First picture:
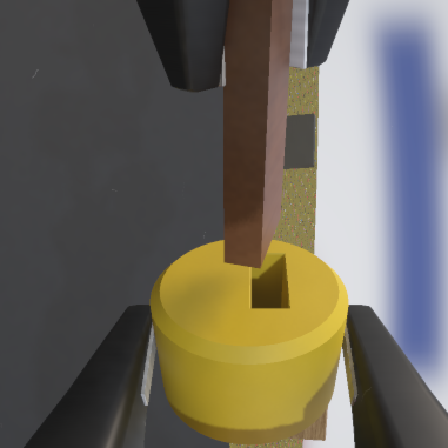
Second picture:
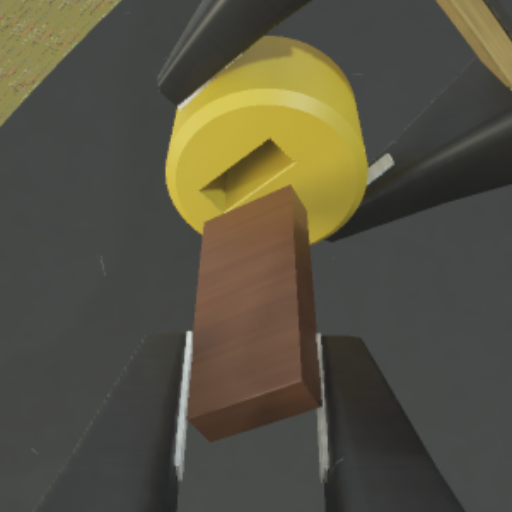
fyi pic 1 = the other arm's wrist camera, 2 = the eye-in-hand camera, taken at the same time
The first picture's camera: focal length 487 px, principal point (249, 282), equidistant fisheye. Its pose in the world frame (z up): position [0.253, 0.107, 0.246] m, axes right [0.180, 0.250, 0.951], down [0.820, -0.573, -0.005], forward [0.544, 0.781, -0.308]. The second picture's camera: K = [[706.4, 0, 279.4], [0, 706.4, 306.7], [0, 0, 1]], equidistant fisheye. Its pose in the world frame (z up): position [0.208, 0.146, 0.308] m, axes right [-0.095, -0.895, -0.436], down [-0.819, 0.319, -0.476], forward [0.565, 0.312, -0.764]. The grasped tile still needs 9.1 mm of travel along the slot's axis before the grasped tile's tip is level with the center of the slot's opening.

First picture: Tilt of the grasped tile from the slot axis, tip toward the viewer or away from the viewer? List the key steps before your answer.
Tip at (254, 239)
30 mm back along its center line: (259, 86)
If it were straight, that would be at (255, 85)
The difference has a component of 1.2 px toward the viewer
At about 1.36 px/mm, that's 1.2 / 1.36 = 0.9 mm
Its rear end leans asin(0.9 / 30) = 2° that way, so its tip points away from the viewer
Final answer: away

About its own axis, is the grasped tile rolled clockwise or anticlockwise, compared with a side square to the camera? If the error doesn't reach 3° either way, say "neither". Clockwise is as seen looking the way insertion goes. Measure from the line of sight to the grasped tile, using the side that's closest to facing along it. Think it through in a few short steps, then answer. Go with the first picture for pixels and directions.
Across its tip, its midline runs from (237, 237) to (271, 242)
Square to the camera, that would run from (236, 239) to (271, 240)
So it's rolled about 12° clockwise
Final answer: clockwise

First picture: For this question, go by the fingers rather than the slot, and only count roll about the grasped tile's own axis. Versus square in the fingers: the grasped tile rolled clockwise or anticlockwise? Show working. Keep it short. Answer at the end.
Across its tip, its midline runs from (237, 237) to (271, 242)
Square in the fingers, that would run from (241, 232) to (267, 246)
So it's rolled about 29° anticlockwise
Final answer: anticlockwise

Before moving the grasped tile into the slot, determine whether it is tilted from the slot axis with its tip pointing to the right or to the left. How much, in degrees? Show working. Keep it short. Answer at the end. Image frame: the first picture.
Tip at (254, 239)
30 mm back along its center line: (259, 86)
If it were straight, that would be at (255, 85)
The difference has a component of 4.3 px to the right
At about 6.1 px/mm, that's 4.3 / 6.1 = 0.7 mm
Its rear end leans asin(0.7 / 30) = 1° that way, so its tip points to the left
Final answer: left, 1°

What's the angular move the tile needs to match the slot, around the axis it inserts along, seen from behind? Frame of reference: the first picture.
14 degrees counterclockwise

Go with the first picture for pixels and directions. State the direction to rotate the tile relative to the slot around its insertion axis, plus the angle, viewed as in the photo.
counterclockwise, 14°
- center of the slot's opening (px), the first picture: (268, 278)
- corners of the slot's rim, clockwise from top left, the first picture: (251, 253), (283, 253), (288, 307), (250, 307)
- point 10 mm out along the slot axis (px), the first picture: (269, 236)
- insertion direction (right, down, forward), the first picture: [0.00, 0.81, 0.59]
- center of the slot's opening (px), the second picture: (246, 177)
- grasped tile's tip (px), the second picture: (255, 215)
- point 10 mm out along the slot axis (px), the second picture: (244, 208)
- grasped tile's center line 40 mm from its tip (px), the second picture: (253, 379)
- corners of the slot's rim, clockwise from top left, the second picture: (199, 192), (270, 139), (294, 162), (223, 213)
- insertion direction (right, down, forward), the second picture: [-0.01, -0.72, 0.70]
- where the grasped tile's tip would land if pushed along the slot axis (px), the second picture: (255, 187)
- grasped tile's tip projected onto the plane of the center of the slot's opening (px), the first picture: (253, 278)
